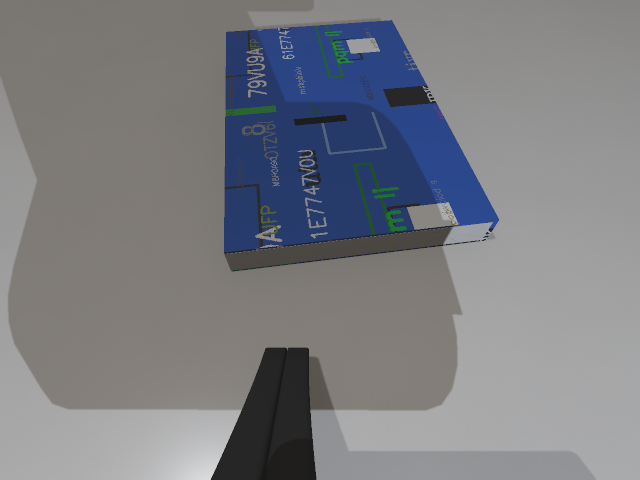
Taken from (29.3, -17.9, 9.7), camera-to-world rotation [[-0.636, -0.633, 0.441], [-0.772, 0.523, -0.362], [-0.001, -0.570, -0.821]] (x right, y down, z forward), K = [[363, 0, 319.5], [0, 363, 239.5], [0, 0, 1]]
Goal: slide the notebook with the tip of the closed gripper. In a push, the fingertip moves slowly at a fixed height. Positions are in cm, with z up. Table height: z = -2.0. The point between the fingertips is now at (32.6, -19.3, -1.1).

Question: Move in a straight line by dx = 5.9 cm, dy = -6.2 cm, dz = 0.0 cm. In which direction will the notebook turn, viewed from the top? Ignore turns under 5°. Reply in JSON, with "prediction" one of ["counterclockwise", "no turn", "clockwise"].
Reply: {"prediction": "no turn"}
